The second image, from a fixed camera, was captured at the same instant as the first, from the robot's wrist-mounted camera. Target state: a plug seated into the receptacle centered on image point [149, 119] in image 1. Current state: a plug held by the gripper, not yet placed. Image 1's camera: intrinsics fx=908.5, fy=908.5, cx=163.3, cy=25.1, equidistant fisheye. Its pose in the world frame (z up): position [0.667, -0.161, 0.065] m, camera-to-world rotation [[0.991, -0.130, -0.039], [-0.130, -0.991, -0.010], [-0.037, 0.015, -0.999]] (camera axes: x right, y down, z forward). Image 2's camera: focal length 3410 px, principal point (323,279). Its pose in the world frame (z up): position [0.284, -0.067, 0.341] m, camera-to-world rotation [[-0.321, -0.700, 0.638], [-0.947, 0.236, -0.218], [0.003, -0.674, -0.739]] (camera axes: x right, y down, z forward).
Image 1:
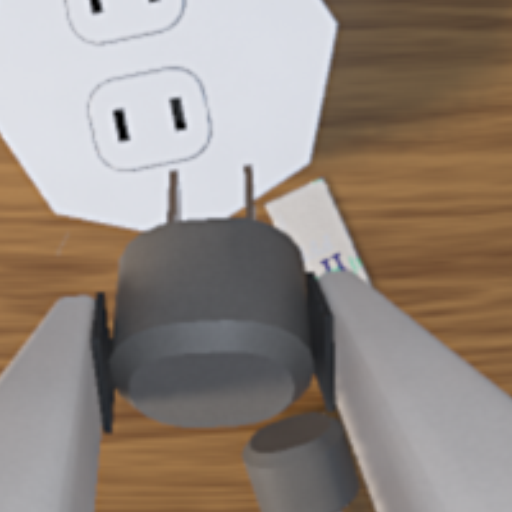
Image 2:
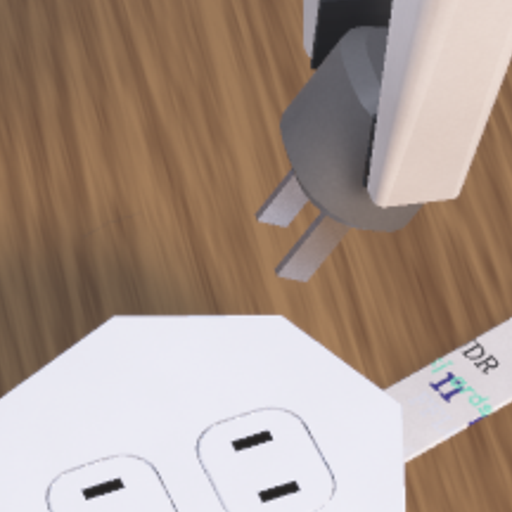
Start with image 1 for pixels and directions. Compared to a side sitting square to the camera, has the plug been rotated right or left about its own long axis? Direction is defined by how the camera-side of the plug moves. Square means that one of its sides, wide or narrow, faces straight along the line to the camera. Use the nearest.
left
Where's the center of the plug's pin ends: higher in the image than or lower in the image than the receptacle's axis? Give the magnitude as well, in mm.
lower, 5 mm
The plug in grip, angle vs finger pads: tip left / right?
right
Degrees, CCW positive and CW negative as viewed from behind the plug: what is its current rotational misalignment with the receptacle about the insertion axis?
-6°
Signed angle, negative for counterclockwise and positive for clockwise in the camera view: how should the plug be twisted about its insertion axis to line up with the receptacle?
-6°
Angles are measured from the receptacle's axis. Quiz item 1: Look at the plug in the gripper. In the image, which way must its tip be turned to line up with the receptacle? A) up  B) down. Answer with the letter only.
B
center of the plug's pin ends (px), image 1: (212,179)
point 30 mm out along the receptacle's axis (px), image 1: (141,138)
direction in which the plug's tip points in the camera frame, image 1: [0.04, -0.55, 0.84]
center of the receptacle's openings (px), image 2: (265,466)
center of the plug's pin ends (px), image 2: (279,249)
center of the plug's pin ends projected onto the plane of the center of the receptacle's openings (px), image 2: (280,407)
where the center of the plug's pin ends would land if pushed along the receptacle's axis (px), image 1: (209,144)
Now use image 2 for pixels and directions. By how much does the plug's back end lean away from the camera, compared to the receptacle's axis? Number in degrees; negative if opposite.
+6
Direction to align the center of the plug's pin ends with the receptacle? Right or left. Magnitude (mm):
left, 3 mm
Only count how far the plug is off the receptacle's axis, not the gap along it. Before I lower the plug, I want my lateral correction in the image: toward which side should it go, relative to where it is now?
The left.
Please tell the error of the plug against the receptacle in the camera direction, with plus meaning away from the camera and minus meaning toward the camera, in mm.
+14 mm
